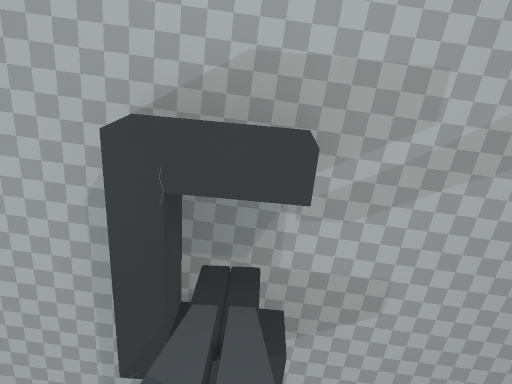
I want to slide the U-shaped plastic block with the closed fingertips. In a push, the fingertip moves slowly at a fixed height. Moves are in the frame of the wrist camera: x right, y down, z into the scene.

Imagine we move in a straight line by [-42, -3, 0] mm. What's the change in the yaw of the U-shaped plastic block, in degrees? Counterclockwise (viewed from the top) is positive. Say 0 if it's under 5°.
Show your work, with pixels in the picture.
The push goes from [231, 274] to [109, 264].
In the picture, it goes mostly left.
The center of mass is at [190, 258]. Projected to the push's height, it's at [186, 269].
The push's line passes through the center of mass.
Pushing left, through the center of mass, slides it with almost no turn.
Answer: 0
